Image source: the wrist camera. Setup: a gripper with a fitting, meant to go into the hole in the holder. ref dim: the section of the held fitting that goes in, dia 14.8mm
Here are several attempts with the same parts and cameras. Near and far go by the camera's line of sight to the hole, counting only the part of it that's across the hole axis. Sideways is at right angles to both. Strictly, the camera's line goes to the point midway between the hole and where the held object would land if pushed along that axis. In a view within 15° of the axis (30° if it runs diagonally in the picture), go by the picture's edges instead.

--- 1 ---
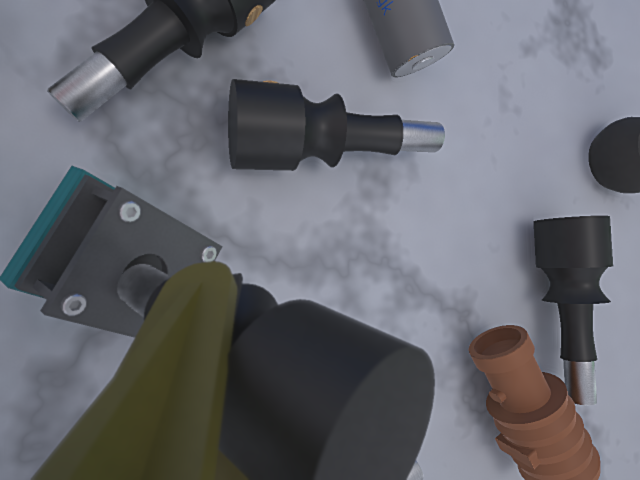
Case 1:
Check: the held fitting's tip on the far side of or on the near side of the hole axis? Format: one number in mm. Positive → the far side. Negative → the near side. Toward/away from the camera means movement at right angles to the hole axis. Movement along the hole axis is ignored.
-1
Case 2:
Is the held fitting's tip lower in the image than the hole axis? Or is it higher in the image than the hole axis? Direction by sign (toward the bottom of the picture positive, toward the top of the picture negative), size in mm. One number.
3
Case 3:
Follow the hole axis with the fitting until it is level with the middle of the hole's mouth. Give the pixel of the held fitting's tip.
[137, 283]

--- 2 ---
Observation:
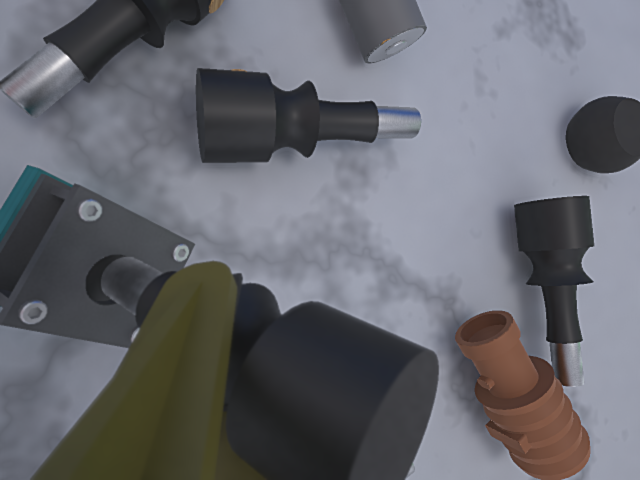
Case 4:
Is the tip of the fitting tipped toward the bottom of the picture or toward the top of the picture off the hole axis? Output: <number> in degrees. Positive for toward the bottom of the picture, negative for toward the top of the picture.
-2
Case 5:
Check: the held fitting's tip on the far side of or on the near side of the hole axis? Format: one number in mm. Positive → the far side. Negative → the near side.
1
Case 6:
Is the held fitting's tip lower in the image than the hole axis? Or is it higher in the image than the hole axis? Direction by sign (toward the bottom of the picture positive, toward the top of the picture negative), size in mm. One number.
-2
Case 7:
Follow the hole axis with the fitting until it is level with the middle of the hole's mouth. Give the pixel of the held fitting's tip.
[118, 275]

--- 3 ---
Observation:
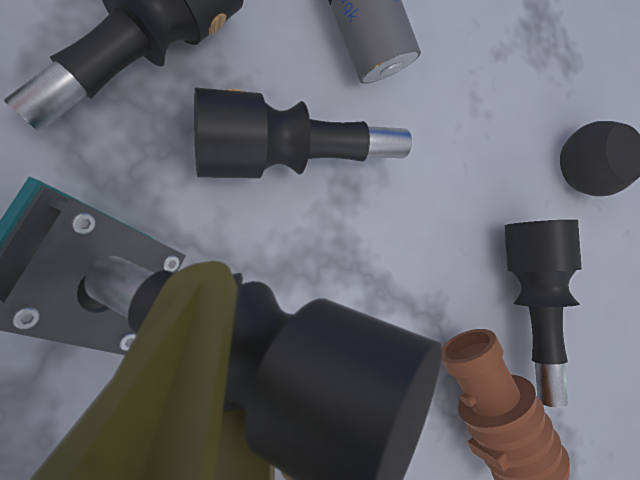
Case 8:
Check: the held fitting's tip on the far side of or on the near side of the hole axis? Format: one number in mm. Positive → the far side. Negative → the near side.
-9
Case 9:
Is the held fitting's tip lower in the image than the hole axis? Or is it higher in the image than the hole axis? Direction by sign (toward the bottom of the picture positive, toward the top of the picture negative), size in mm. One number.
-3
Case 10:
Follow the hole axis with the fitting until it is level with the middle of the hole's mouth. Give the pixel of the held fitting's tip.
[89, 267]

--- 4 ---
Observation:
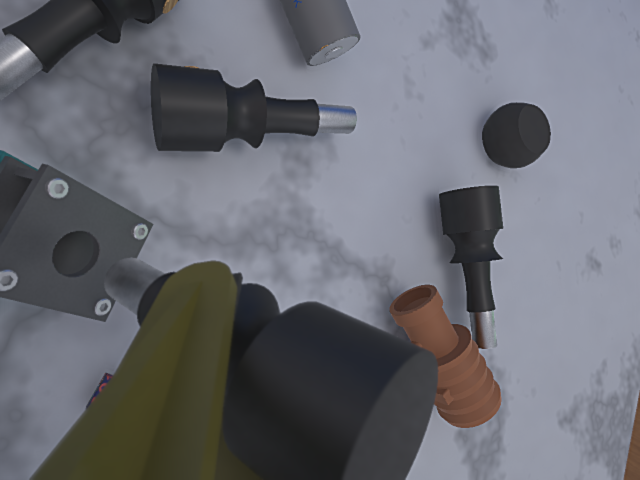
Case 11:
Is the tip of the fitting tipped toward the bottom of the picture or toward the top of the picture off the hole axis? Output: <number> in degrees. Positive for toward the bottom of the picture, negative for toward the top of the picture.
-6
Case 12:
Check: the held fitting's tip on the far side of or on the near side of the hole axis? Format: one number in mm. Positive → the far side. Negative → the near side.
1
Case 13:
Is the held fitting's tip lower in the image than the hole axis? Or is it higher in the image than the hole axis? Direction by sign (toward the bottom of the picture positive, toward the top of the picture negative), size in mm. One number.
2
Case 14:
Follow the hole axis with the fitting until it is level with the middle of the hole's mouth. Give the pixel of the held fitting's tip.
[78, 260]

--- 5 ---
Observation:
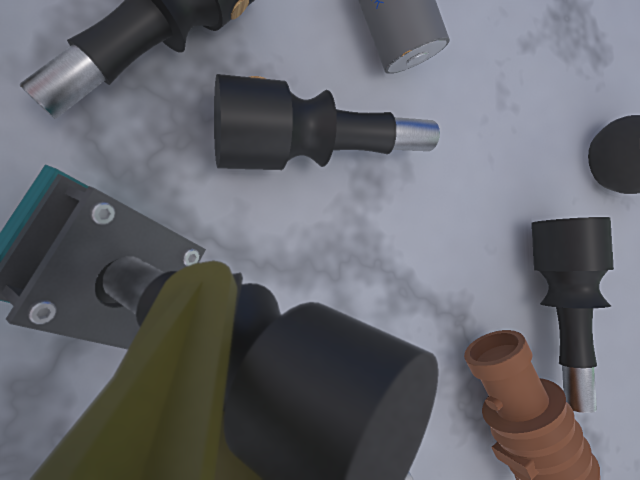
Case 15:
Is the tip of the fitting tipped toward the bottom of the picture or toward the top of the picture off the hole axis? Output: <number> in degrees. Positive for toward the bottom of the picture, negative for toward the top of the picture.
0
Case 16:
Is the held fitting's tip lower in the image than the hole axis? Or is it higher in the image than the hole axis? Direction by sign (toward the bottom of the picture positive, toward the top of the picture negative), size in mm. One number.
-2
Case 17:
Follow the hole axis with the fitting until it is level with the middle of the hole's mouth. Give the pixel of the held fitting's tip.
[124, 276]

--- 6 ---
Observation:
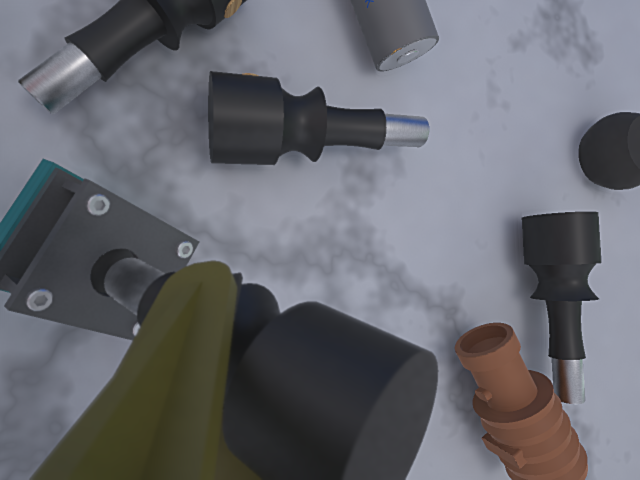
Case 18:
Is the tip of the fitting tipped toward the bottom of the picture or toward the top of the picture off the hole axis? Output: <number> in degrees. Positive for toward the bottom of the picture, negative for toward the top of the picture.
0
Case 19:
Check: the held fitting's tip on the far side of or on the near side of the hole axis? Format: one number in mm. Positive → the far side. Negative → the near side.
0
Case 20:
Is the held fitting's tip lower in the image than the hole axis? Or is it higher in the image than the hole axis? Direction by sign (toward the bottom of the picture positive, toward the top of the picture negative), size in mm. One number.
0
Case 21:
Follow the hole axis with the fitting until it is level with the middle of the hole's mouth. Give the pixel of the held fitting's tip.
[117, 272]

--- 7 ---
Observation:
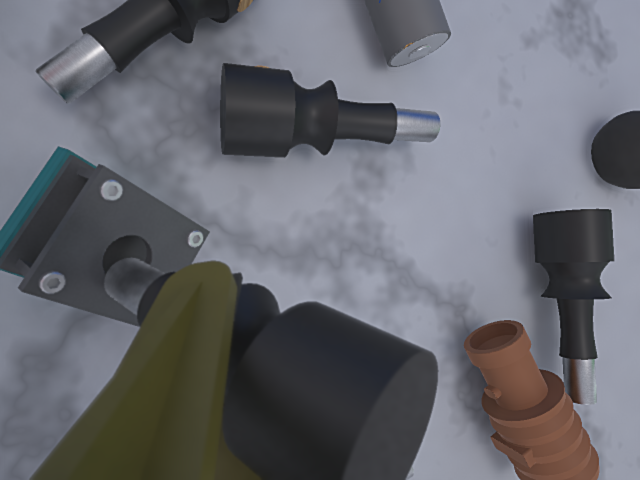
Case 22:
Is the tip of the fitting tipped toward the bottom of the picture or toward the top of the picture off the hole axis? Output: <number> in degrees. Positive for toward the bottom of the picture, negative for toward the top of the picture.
1
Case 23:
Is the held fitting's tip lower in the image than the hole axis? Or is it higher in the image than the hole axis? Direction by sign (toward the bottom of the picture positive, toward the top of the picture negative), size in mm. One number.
6
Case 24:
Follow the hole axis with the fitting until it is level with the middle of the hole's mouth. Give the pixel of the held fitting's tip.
[118, 273]

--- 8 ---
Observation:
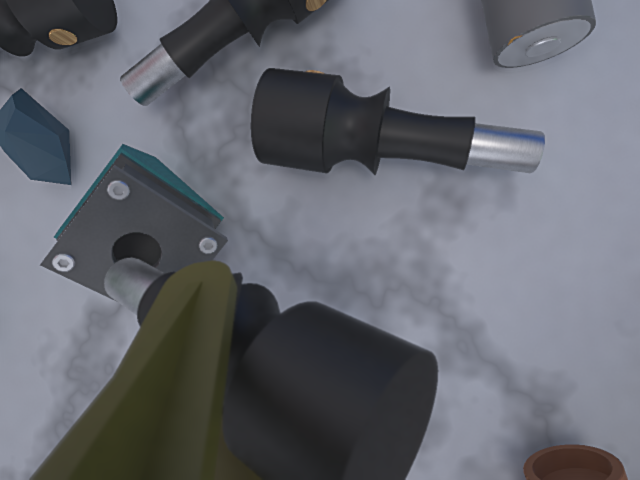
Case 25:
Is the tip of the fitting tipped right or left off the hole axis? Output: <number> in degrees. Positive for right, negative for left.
-30
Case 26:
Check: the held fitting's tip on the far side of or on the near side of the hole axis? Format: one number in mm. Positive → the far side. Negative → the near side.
1
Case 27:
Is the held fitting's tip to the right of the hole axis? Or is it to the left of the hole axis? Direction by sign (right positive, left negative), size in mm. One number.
-2
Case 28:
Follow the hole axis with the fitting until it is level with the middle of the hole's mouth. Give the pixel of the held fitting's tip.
[130, 256]
